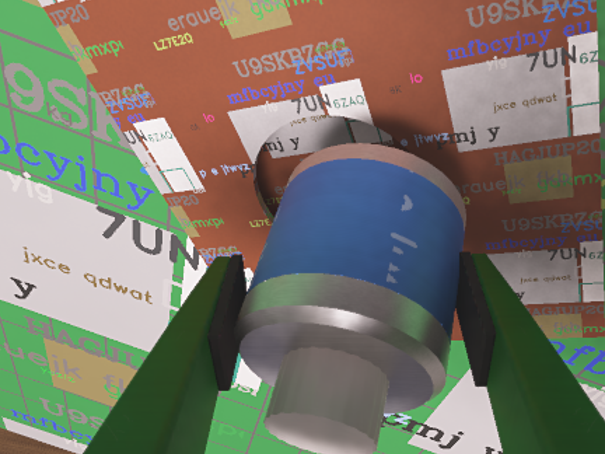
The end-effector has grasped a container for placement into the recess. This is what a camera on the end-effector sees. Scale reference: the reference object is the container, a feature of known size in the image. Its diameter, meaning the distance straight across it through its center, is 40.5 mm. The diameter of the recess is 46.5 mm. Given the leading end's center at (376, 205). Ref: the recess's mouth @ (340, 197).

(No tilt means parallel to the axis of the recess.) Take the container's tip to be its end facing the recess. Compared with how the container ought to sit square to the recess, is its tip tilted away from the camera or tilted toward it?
Toward it
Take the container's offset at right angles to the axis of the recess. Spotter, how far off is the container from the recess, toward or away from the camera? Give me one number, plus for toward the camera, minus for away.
+12.3 mm
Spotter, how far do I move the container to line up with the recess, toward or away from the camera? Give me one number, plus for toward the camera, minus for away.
-12.3 mm
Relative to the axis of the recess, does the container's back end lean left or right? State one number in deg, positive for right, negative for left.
+3
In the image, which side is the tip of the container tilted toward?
Left
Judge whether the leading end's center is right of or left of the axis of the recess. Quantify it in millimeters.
8.9 mm right
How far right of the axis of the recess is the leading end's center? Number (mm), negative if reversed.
+8.9
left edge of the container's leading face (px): (298, 181)
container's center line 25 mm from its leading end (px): (353, 298)
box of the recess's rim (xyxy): [253, 115, 430, 263]
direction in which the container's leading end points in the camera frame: [0.20, -0.81, 0.55]
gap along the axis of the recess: 13.3 mm
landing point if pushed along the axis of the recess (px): (386, 171)
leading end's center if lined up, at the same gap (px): (327, 230)
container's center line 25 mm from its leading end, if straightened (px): (352, 284)
